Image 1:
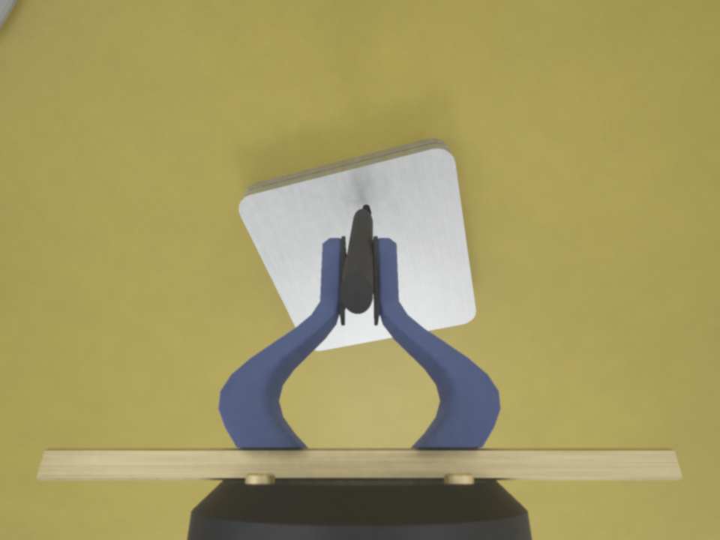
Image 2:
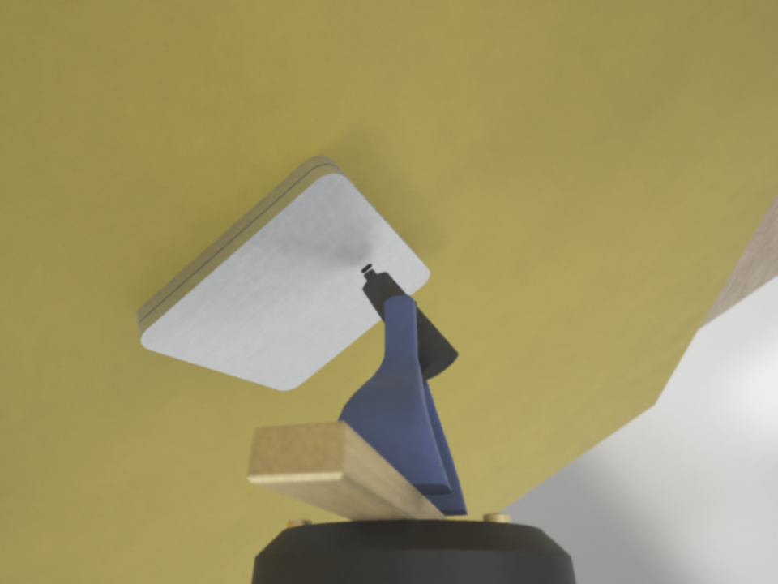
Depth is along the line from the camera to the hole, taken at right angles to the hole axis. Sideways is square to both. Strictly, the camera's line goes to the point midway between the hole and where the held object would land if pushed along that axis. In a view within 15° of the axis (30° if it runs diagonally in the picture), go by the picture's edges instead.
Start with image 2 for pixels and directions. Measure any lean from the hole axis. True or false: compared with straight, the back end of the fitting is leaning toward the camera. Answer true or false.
true
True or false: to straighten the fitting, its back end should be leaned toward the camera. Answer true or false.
false
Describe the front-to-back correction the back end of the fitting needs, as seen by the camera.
Leaning away from the camera
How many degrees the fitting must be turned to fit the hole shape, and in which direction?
12° counterclockwise
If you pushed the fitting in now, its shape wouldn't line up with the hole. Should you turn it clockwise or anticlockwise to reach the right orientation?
Turn it anticlockwise.
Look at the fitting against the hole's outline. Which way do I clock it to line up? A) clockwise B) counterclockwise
B
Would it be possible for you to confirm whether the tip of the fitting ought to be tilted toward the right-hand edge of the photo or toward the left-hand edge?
It ought to be tilted toward the right-hand edge.
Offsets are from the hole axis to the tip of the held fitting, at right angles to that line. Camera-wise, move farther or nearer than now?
Farther
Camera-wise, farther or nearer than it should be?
Nearer
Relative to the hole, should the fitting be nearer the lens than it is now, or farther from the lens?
Farther
